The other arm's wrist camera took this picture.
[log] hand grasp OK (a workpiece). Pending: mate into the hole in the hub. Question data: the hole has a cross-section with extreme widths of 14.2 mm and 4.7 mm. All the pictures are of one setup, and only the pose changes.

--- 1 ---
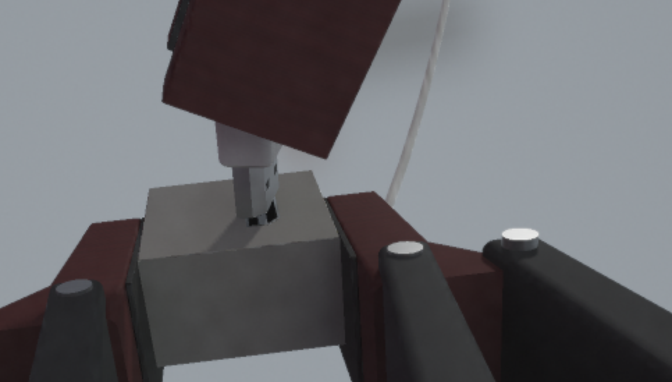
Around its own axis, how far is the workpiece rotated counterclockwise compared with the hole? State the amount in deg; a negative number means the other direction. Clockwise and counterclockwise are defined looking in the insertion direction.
-17

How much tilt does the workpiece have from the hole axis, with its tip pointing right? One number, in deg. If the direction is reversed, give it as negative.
-1
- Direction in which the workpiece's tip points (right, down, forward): [0.06, 0.85, 0.53]

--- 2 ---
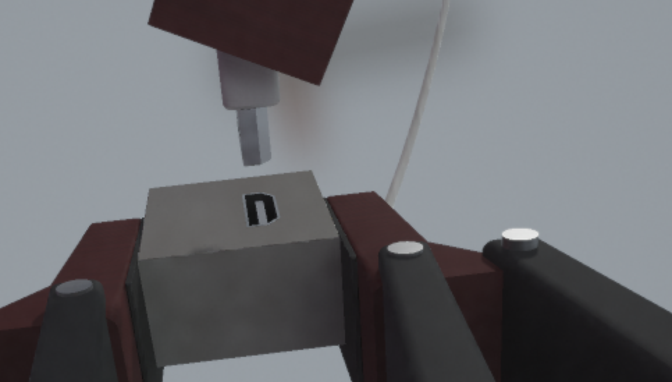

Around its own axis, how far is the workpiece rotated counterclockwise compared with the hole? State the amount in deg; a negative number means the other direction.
0

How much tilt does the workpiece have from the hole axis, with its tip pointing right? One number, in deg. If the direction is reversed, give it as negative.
0
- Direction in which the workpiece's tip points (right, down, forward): [0.08, 0.88, 0.46]

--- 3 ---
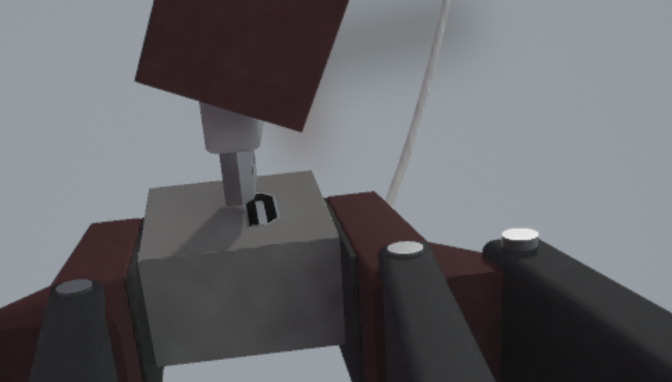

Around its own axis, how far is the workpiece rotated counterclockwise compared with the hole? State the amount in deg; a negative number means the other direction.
-7

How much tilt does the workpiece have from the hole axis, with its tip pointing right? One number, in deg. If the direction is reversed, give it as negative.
0
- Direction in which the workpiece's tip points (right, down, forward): [0.09, 0.88, 0.46]

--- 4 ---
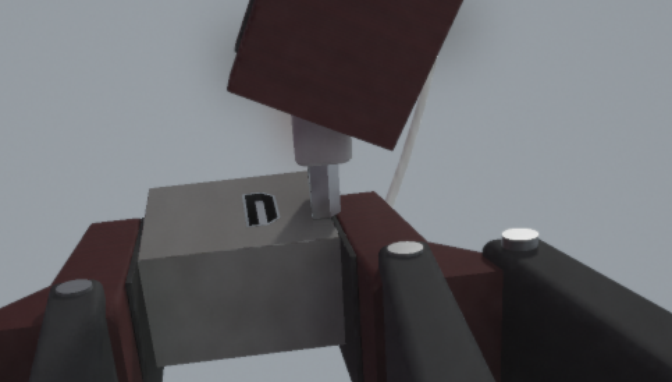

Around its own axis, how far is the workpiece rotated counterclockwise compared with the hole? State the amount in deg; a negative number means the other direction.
-4

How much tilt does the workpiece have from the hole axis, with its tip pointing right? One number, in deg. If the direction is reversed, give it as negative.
0
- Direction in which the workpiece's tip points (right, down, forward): [0.08, 0.88, 0.46]

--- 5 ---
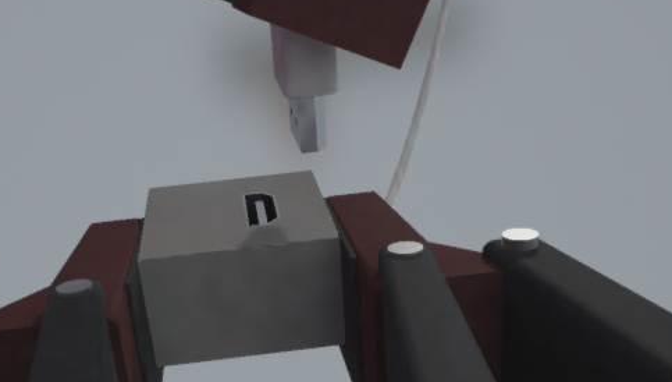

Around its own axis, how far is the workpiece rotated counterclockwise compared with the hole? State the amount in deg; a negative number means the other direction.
+1

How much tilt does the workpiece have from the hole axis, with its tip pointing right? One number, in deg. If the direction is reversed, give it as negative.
0
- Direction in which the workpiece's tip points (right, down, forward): [0.08, 0.88, 0.46]
